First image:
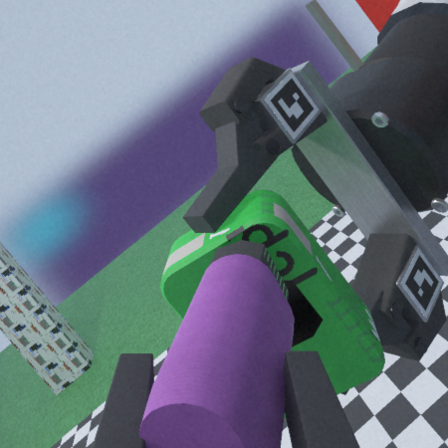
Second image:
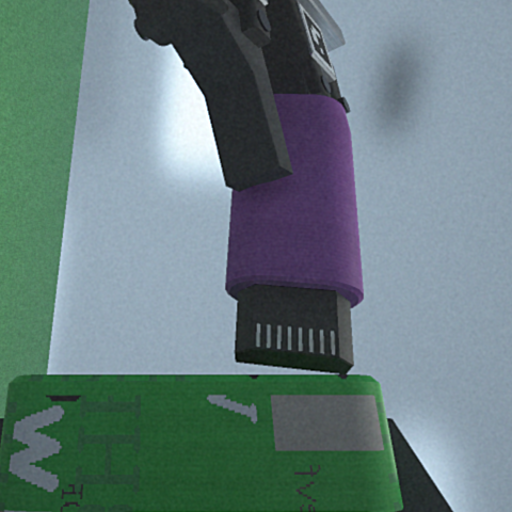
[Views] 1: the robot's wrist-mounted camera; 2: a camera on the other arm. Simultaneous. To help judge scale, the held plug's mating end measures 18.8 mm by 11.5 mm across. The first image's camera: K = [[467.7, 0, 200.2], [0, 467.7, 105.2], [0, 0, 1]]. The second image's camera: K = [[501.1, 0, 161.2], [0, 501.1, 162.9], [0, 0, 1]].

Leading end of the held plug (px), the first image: (255, 274)
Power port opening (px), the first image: (287, 311)
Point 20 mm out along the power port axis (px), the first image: (292, 376)
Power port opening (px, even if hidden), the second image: (203, 380)
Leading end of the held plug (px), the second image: (292, 361)
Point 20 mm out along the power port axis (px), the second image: (199, 260)
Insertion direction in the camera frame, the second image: [0.00, 0.89, -0.46]
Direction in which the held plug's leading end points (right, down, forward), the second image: [-0.13, 0.84, -0.53]
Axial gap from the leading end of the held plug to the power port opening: 2.8 mm
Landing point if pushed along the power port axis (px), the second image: (294, 380)
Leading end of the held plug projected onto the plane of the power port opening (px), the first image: (255, 267)

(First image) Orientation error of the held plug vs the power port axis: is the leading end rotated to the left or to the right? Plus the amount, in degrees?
Right, 8°

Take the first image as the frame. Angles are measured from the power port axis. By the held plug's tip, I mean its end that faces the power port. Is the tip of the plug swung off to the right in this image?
Yes.

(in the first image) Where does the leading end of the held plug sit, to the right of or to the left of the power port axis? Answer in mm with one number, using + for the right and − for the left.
-7.5

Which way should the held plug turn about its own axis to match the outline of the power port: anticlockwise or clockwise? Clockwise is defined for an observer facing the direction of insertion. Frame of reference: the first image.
Anticlockwise

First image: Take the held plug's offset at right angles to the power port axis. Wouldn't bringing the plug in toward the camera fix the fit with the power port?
No

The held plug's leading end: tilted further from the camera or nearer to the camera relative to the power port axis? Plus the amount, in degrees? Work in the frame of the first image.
Further, 4°

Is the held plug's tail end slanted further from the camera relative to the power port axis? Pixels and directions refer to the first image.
No
